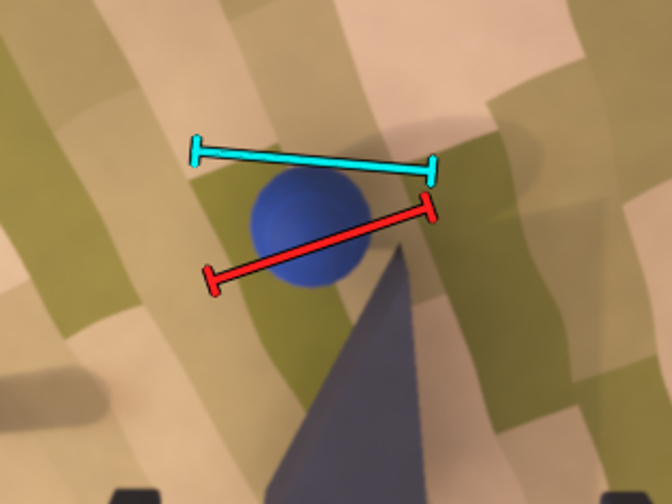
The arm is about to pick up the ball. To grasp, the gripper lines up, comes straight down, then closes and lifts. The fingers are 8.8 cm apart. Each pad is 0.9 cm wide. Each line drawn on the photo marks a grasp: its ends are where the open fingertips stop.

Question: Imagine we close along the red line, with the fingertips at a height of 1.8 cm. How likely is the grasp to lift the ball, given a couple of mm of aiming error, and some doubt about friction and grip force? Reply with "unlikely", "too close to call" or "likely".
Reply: likely
